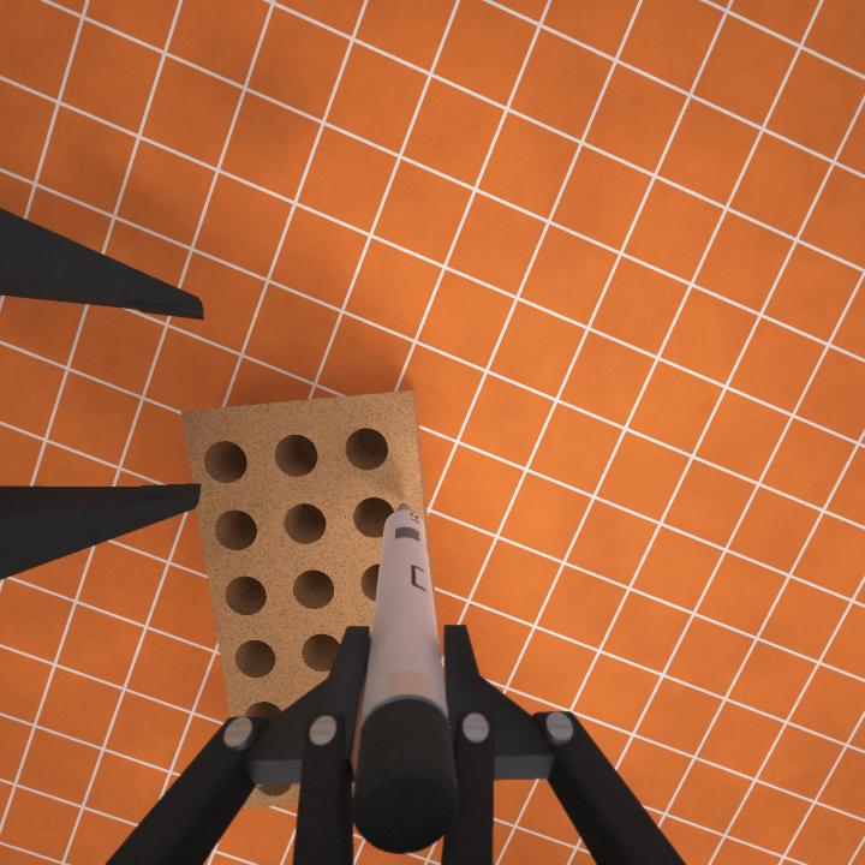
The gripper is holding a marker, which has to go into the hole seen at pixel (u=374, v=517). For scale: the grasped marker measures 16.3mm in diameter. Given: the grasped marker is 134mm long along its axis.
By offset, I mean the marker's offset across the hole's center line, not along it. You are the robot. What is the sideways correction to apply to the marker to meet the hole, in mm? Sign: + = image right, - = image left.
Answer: -11.3 mm
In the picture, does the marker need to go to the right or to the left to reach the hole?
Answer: It needs to go to the left.
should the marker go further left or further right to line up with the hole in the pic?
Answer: further left
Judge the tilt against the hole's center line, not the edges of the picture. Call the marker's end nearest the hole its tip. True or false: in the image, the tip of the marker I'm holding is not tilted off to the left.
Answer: False
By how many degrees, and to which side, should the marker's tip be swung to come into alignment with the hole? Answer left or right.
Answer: 5 degrees, right
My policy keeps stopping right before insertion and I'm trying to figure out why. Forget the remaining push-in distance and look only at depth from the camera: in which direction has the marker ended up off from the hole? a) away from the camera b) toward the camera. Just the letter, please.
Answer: b
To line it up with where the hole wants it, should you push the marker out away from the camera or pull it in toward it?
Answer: Push out
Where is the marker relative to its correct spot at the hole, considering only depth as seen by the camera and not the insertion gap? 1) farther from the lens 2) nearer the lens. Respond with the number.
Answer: 2
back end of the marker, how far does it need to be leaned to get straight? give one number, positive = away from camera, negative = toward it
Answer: -2°
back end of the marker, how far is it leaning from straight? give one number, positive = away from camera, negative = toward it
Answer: +2°
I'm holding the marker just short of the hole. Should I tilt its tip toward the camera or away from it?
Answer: Away from the camera.
